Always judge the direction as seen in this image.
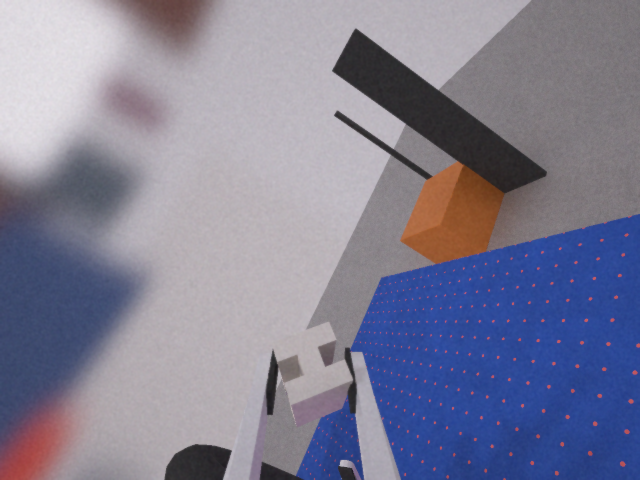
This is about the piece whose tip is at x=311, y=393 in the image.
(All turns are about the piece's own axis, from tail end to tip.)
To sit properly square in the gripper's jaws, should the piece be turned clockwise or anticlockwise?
clockwise
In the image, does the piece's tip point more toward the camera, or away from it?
away
